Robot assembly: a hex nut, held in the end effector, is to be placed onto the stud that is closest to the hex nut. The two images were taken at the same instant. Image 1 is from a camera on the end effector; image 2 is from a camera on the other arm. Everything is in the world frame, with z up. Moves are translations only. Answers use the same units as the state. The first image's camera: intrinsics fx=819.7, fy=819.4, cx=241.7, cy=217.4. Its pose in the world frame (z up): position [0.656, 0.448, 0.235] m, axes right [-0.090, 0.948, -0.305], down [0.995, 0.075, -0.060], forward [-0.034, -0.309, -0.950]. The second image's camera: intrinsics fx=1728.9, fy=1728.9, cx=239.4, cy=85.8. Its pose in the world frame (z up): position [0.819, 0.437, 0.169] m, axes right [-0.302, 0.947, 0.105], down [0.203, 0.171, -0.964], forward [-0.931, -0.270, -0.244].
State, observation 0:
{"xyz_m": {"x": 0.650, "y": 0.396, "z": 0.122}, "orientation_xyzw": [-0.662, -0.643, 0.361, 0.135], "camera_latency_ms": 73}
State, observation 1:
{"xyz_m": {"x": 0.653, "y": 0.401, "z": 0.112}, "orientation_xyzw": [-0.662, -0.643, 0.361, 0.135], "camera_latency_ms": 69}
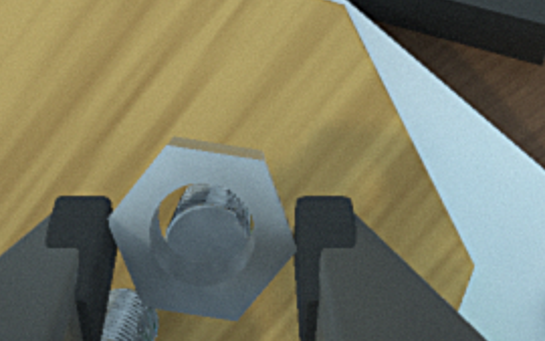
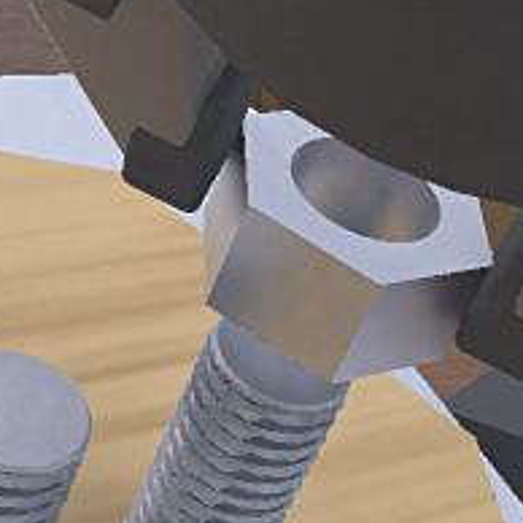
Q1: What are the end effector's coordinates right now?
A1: {"x": 0.653, "y": 0.401, "z": 0.112}
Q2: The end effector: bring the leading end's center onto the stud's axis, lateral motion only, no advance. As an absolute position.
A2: {"x": 0.659, "y": 0.401, "z": 0.110}
